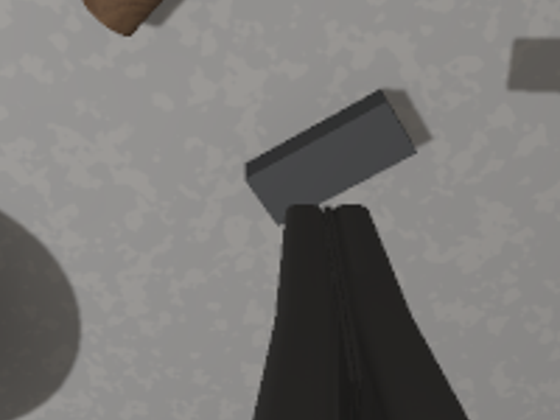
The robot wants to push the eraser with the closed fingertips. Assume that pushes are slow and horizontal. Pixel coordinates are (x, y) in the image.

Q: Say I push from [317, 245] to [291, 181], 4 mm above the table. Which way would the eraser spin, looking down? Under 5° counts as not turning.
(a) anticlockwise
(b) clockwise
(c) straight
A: b
